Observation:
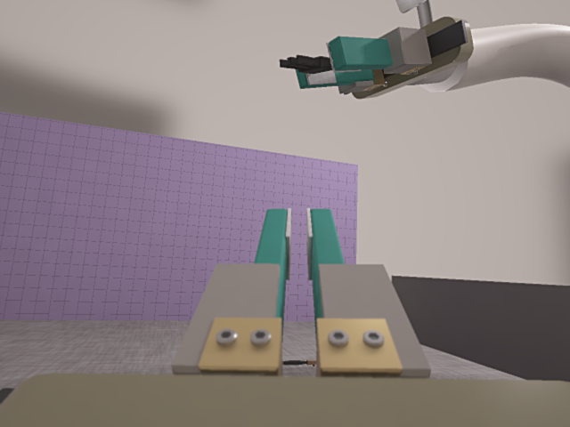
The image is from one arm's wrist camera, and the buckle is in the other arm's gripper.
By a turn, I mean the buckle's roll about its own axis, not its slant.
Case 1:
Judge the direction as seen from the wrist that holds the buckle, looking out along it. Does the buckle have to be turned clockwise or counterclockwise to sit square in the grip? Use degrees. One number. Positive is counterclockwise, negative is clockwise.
-12
